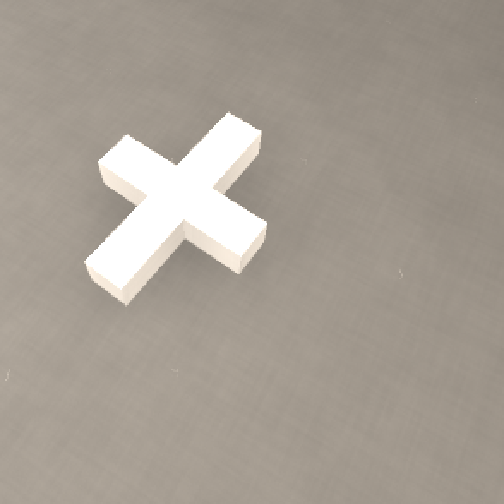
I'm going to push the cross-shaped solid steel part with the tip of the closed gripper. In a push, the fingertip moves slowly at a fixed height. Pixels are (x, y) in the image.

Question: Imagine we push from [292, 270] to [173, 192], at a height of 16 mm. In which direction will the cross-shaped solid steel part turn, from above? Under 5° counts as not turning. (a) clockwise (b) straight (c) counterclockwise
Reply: b
